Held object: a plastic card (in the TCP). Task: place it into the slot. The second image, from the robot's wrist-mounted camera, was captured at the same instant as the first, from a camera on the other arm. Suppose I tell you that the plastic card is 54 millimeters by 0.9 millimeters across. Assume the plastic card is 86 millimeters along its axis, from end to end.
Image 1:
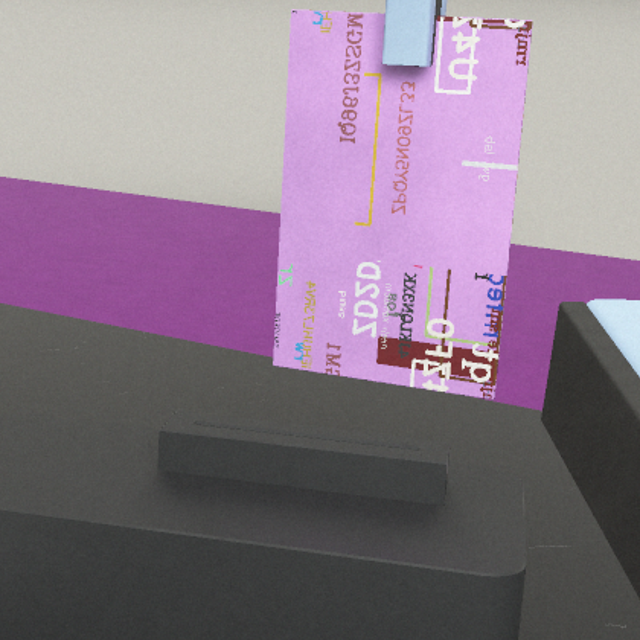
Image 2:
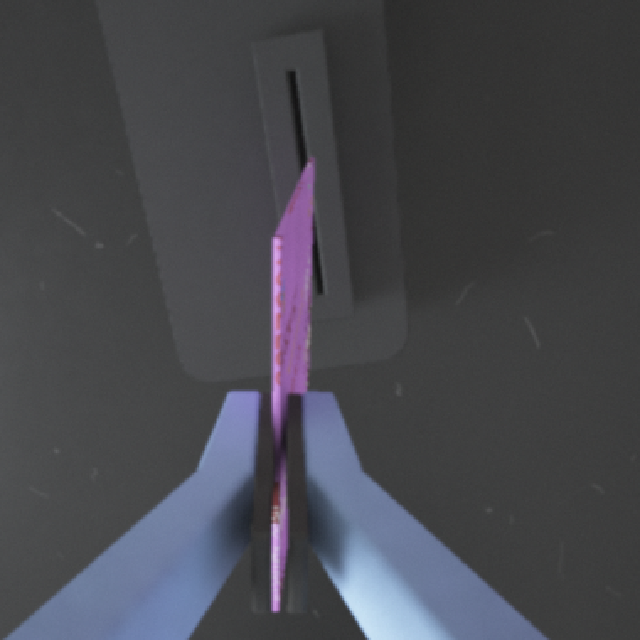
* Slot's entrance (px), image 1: (304, 435)
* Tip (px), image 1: (380, 382)
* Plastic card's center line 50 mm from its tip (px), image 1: (395, 175)
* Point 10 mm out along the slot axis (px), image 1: (307, 396)
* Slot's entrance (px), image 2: (307, 190)
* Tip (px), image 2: (309, 275)
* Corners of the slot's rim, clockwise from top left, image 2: (288, 73), (296, 72), (324, 292), (318, 293)
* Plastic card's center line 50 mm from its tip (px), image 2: (295, 349)
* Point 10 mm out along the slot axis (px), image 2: (307, 196)
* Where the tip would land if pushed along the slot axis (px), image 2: (309, 259)
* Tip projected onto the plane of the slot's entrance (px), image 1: (375, 445)
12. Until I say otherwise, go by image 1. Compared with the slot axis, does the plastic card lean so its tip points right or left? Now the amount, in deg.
0°
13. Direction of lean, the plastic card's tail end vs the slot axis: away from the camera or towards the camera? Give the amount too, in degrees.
Towards, 3°
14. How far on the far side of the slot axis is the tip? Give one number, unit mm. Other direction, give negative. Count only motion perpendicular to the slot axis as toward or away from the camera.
-4
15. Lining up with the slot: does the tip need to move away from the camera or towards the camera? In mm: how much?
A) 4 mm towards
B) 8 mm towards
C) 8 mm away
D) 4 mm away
D
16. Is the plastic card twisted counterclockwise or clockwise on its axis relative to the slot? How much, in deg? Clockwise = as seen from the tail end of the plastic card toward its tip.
Clockwise, 9°
